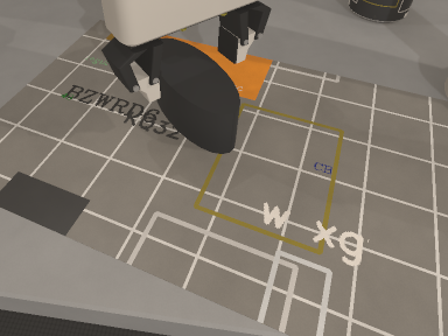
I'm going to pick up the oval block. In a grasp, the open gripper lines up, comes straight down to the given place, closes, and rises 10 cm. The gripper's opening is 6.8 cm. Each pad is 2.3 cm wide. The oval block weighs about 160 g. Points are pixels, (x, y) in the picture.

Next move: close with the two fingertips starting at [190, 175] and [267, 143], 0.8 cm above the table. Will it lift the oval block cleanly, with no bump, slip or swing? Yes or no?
No
